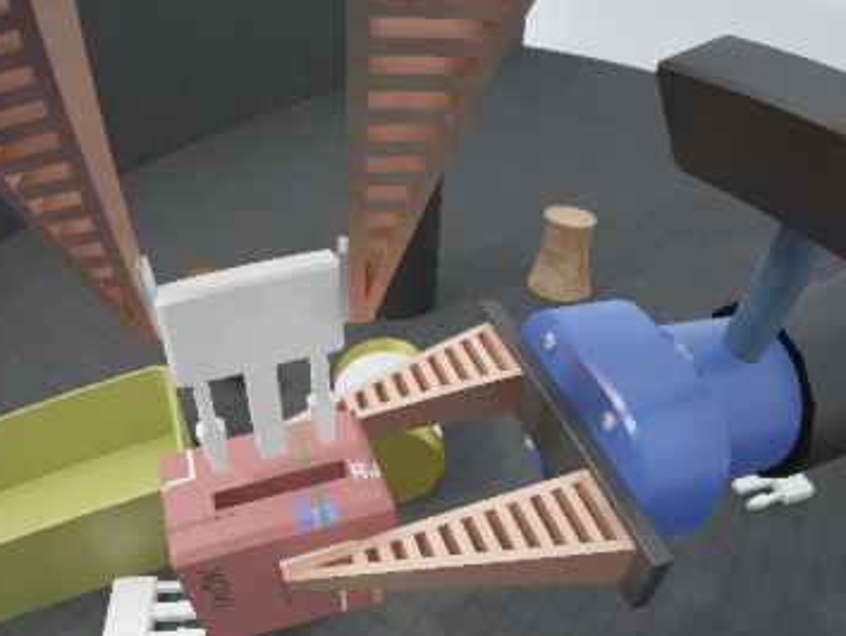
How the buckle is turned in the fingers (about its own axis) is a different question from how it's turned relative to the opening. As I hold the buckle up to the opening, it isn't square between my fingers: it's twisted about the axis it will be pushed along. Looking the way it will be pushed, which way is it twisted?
Counterclockwise
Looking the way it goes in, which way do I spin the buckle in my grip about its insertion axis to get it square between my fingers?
Clockwise
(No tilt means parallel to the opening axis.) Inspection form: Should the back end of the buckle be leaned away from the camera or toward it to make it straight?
The back end should be leaned 3.3° toward the camera.
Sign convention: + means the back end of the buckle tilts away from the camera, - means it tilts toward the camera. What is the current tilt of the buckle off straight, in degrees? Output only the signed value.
+3.3
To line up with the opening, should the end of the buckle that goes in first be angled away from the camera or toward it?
away
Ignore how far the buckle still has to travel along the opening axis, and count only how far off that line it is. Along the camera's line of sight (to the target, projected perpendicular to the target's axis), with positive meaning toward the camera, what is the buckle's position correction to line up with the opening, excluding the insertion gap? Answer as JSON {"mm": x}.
{"mm": 4.3}
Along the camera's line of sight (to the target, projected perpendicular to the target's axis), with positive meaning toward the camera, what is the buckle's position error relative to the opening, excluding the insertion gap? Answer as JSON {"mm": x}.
{"mm": -4.3}
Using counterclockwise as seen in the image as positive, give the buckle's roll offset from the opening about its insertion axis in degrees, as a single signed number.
2.3
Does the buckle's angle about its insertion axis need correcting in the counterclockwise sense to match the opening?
No.
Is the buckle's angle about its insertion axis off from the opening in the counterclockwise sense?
Yes.
